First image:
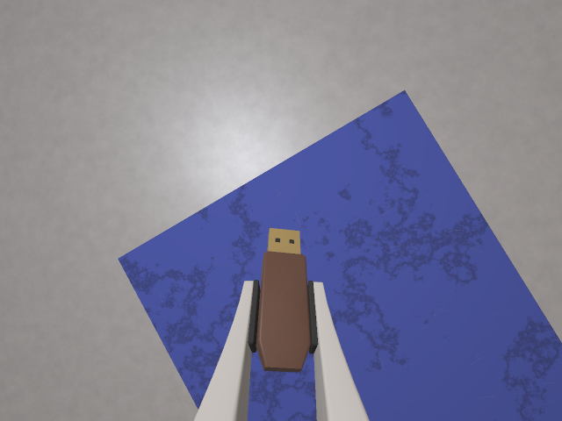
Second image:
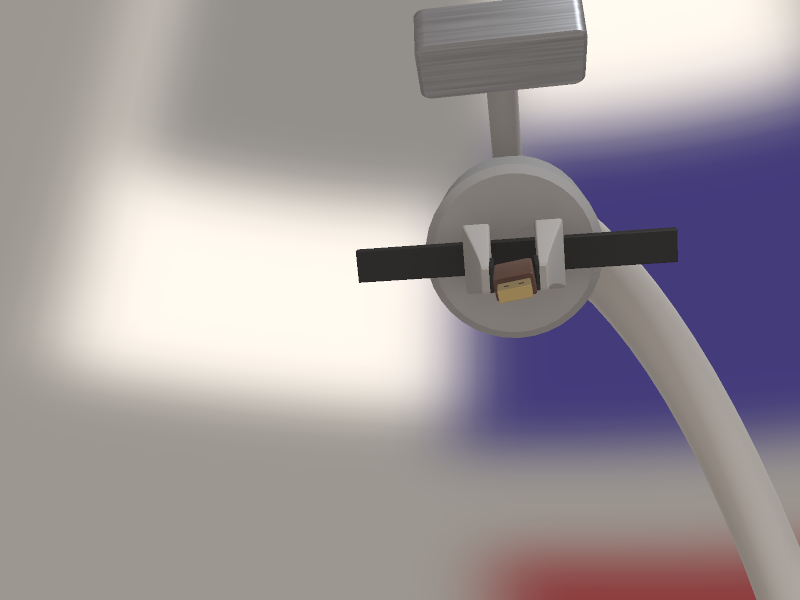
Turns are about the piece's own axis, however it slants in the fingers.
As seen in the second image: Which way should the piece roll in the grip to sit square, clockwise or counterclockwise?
Clockwise
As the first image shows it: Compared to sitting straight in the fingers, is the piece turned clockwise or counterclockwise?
Clockwise
